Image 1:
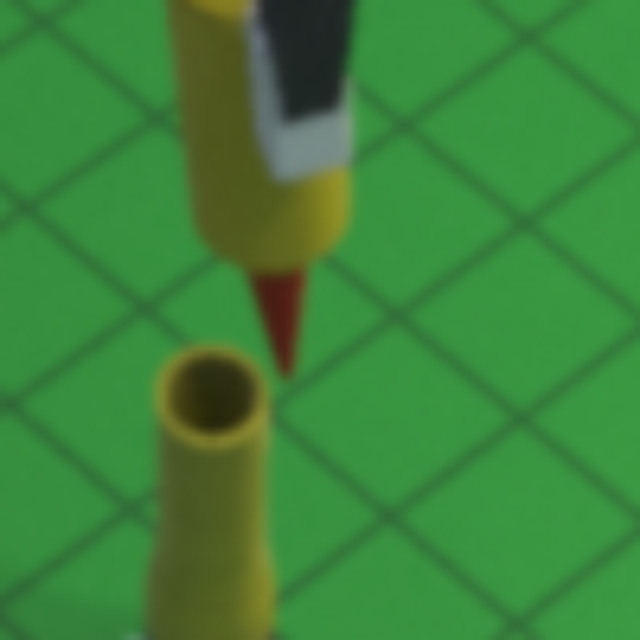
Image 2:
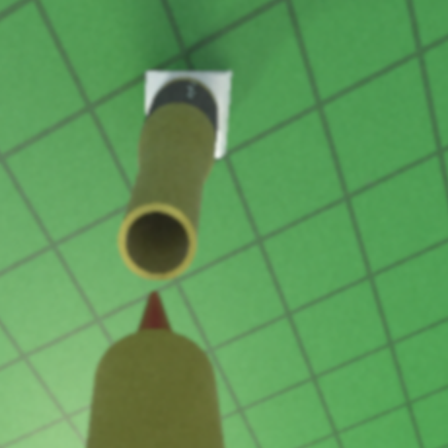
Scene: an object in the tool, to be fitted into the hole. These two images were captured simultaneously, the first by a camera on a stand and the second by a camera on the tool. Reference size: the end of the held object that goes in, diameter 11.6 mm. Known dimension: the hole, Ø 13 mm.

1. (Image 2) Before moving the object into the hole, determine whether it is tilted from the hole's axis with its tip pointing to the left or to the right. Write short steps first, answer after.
Tip at [154, 295]
50 mm back along its center line: [155, 427]
If it were straight, that would be at [126, 440]
The difference has a component of 25.1 px to the right
At about 6.39 px/mm, that's 25.1 / 6.39 = 3.9 mm
Its tail end leans asin(3.9 / 50) = 4° that way, so its tip points to the left
So: left
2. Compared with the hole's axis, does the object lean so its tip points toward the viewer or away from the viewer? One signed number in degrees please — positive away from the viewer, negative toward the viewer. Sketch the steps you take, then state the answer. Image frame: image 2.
If it were straight, the object would be seen about 27° from end-on
It's seen about 23° from end-on
Its tail end leans 27 - 23 = 4° toward the viewer, so its tip points away from the viewer
So: 4
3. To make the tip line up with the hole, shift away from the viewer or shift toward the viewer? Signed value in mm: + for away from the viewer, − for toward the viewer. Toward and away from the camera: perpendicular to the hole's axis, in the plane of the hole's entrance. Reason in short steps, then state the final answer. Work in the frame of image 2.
Image 2: tip at [154, 295], hole at [157, 243]
Image 1: tip at [286, 374], hole at [212, 395]
Let g be the gap along the axis, d the offset away from image 2's camera, and s the offset to the right in image 2
s ≈ 1.5 mm
In image 2 it looks 10.0 mm out along the axis: 0.39 g + 0.92 d - 0.01 s = 10.0
In image 1 it looks 3.1 mm out along the axis: 0.51 g + 0.1 d + 0.86 s = 3.1
Solving: g = 1.5 mm, d = 10.2 mm
So: -10.2
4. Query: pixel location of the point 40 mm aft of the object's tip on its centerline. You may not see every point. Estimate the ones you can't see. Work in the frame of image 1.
[268, 192]
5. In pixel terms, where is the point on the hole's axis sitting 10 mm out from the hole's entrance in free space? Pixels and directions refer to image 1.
[212, 356]
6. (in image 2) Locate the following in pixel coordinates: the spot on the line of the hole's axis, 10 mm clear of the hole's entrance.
[152, 265]
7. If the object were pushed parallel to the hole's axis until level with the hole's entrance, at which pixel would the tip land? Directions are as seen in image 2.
[155, 292]
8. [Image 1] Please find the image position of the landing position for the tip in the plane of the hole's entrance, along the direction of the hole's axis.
[286, 380]
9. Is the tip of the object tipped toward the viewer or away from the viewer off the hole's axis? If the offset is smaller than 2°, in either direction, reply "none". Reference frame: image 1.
toward
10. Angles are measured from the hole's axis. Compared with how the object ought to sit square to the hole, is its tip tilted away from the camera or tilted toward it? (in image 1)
Toward it
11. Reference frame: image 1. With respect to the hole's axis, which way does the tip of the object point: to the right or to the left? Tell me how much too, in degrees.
right, 5°
